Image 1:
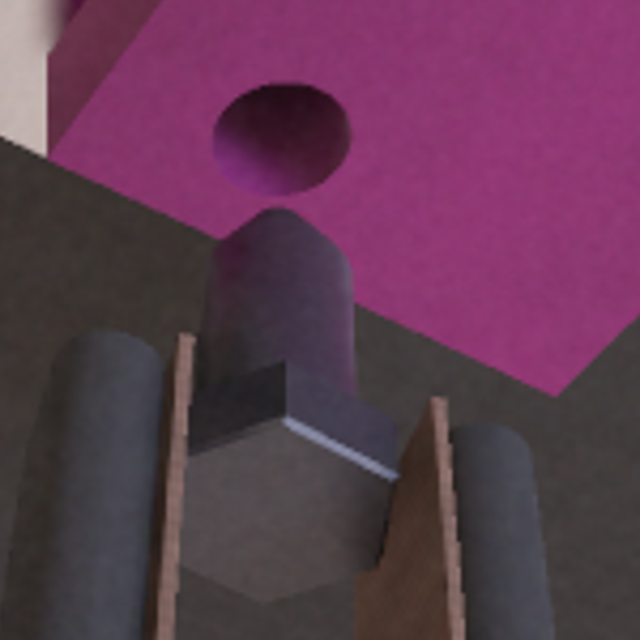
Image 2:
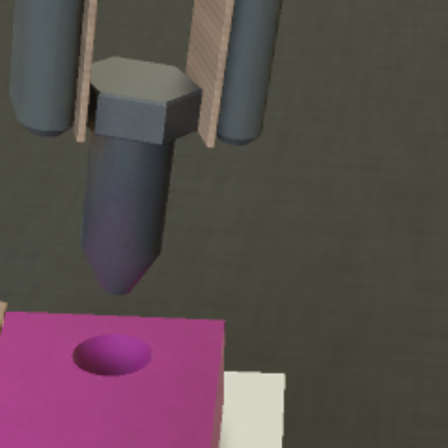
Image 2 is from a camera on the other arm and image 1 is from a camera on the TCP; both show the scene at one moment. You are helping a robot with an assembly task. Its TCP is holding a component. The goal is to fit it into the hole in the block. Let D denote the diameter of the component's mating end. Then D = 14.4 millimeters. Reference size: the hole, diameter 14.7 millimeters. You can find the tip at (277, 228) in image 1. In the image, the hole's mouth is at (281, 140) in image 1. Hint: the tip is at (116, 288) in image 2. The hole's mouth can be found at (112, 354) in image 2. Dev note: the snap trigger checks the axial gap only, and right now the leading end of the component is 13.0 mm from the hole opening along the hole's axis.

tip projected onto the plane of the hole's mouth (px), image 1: (264, 150)

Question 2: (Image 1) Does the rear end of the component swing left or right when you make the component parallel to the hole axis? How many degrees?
right, 6 degrees

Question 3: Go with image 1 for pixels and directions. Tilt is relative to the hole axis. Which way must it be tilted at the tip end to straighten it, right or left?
left
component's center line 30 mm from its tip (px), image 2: (133, 132)

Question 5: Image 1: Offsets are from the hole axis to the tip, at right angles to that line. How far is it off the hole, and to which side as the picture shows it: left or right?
2.0 mm to the left

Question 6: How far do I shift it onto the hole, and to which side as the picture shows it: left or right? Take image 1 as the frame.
2.0 mm to the right
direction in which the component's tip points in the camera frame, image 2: [-0.17, 0.85, 0.50]
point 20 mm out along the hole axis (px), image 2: (109, 258)
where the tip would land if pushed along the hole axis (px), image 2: (118, 349)
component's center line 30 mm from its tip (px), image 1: (274, 438)

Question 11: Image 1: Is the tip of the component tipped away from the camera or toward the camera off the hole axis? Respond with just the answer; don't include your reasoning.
away

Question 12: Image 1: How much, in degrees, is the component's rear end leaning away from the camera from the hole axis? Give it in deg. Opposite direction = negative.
-3

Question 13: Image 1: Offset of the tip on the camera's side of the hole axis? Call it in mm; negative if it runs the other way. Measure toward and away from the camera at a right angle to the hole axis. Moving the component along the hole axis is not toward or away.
-0.8

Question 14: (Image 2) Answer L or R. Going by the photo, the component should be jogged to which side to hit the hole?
L
